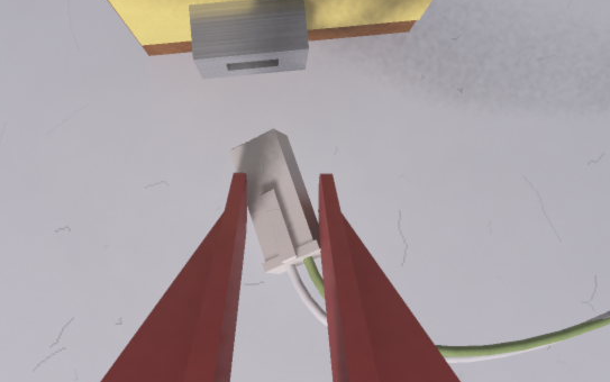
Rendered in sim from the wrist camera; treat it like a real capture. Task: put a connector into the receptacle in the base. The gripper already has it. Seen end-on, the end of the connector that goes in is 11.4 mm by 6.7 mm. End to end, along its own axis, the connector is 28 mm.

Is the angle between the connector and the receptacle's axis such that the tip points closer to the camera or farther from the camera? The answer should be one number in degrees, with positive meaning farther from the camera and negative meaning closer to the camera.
15
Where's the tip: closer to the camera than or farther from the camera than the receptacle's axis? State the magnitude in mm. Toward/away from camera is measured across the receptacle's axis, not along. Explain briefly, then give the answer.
Tip at (258, 142), receptacle at (252, 64)
Gap along the axis ≈ 18.5 mm
Pushed straight in, it lands at (250, 59)
Its miss has a component of 5.3 px closer to the camera
Scale that way ≈ 1.02 px/mm
Offset = 5.3 / 1.02 = 5.2 mm
Answer: 5.2 mm closer
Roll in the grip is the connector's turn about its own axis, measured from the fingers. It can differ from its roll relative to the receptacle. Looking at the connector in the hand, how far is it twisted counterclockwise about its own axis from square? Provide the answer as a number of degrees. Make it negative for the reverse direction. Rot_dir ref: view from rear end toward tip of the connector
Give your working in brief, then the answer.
Across its tip, its midline runs from (236, 152) to (280, 131)
Square in the fingers, that would run from (233, 149) to (282, 134)
So it's rolled about 26° counterclockwise
Answer: 26
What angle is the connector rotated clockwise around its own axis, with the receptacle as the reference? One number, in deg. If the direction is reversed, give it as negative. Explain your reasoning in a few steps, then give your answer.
Across its tip, its midline runs from (236, 152) to (280, 131)
Matched to the receptacle, that would run from (233, 150) to (282, 134)
So it's rolled about 23° counterclockwise
Answer: -23
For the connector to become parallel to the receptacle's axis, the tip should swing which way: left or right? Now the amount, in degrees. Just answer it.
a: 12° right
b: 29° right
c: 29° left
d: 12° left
a
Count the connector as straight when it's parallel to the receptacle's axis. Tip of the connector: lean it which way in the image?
Right
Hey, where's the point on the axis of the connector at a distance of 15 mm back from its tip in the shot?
(279, 204)
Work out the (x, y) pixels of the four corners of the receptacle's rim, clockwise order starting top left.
(225, 63), (278, 58), (278, 66), (228, 70)
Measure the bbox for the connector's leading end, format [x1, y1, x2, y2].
[229, 127, 286, 155]
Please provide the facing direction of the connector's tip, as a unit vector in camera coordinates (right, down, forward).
[-0.31, -0.89, 0.34]
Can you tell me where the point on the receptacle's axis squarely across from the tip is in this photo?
(260, 144)
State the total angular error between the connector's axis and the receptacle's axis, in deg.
19
